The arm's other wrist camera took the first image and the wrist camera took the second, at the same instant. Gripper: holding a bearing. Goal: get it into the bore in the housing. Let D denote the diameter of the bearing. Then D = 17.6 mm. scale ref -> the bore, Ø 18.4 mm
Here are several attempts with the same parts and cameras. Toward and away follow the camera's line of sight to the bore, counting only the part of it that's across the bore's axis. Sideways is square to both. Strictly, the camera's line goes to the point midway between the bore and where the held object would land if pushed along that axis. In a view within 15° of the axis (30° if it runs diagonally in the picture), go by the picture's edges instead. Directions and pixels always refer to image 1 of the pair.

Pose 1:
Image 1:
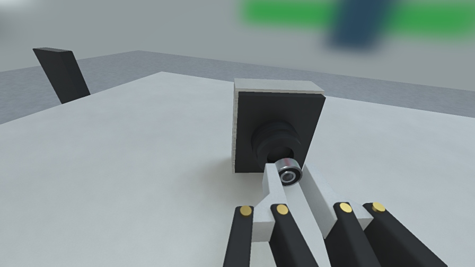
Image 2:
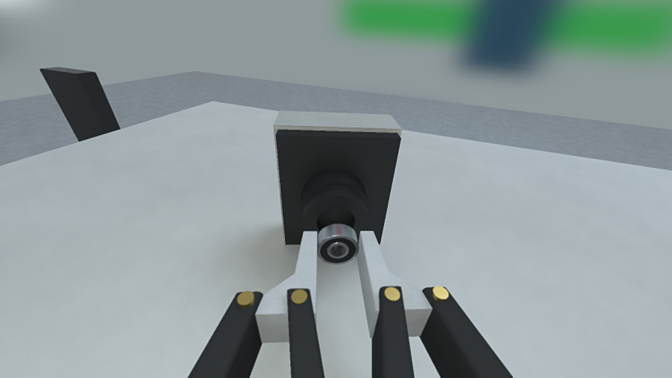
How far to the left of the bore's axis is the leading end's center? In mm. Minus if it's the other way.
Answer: 0
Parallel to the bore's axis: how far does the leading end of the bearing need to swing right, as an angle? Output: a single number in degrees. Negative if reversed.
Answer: 0.3
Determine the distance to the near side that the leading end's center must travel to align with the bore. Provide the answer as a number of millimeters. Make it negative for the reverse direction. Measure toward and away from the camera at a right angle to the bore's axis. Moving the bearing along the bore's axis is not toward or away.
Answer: 0

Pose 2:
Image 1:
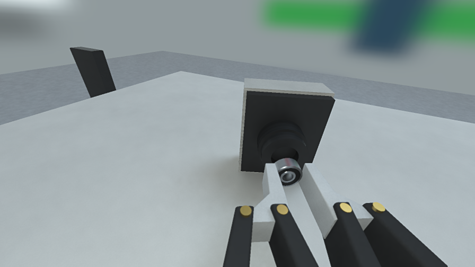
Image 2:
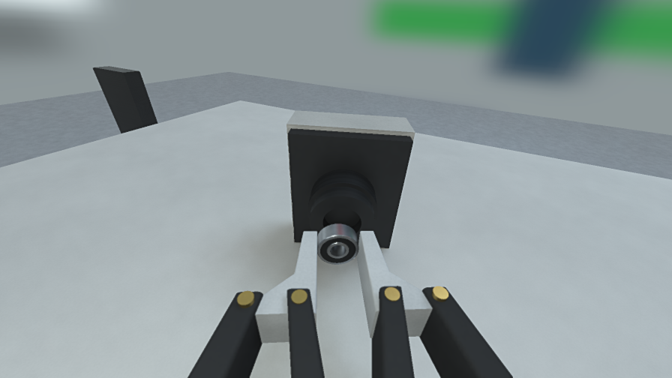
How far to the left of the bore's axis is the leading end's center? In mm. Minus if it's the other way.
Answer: 2
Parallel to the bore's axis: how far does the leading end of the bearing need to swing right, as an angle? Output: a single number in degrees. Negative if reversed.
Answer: 5.3
